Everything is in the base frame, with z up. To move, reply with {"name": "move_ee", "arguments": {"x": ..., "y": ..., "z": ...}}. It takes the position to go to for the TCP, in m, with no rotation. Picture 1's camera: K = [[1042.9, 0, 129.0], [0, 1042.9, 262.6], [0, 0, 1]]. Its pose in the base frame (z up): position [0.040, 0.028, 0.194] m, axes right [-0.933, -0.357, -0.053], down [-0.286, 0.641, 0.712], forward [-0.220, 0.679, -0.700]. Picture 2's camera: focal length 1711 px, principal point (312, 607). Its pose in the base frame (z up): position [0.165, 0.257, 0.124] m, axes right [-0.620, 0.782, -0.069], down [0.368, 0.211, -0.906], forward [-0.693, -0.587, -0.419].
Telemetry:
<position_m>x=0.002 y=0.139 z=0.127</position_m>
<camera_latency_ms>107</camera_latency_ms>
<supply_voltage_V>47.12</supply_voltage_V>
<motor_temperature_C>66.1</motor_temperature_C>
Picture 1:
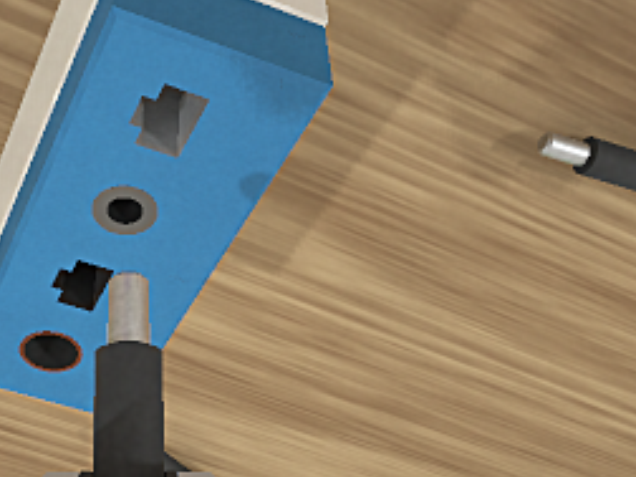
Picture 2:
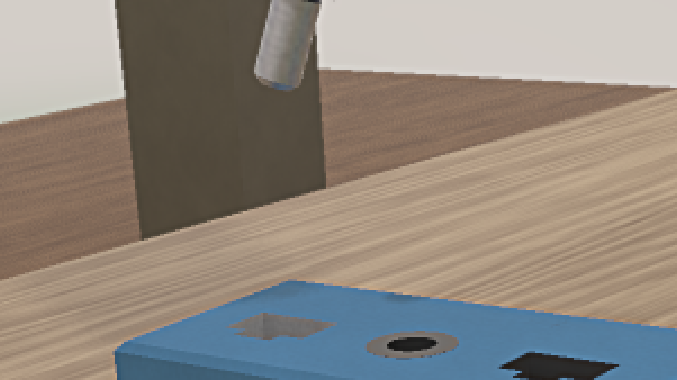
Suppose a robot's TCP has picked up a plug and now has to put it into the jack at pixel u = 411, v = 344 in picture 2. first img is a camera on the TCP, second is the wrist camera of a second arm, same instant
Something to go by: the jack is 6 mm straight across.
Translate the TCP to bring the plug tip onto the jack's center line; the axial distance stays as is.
{"name": "move_ee", "arguments": {"x": -0.001, "y": 0.154, "z": 0.127}}
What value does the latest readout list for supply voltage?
47.12 V
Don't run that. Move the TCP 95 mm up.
{"name": "move_ee", "arguments": {"x": 0.002, "y": 0.139, "z": 0.222}}
